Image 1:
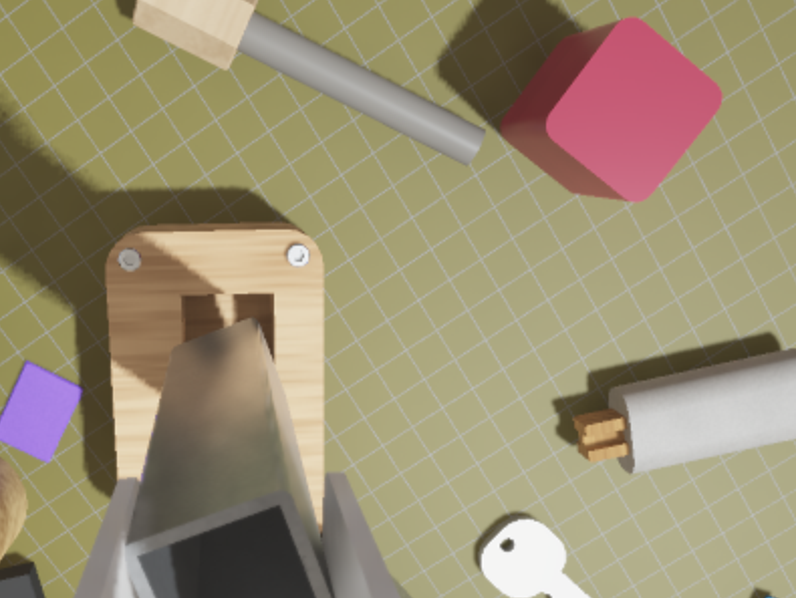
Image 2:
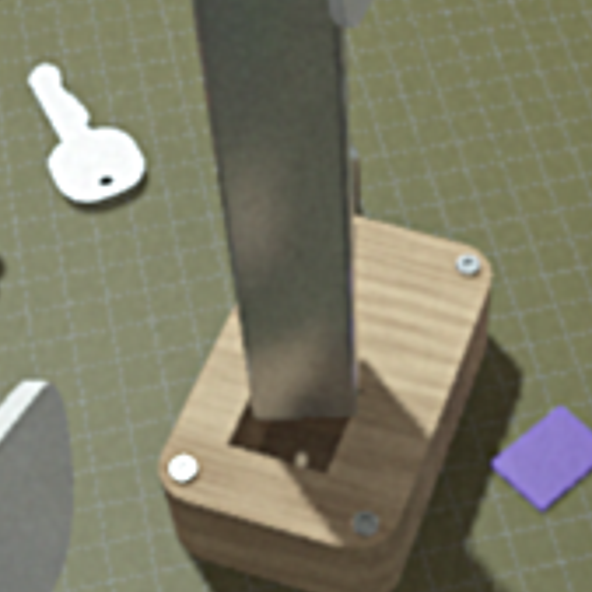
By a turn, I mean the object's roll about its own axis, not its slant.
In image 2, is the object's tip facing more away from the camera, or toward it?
Away
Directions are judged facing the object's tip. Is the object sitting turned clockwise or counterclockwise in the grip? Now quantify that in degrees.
19° clockwise
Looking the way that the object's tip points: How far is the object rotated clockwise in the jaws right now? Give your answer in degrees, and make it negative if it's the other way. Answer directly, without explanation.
-19
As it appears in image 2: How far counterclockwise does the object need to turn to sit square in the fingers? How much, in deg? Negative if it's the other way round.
-19
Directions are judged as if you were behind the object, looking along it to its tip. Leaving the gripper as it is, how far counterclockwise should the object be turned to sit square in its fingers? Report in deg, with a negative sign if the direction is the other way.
-19
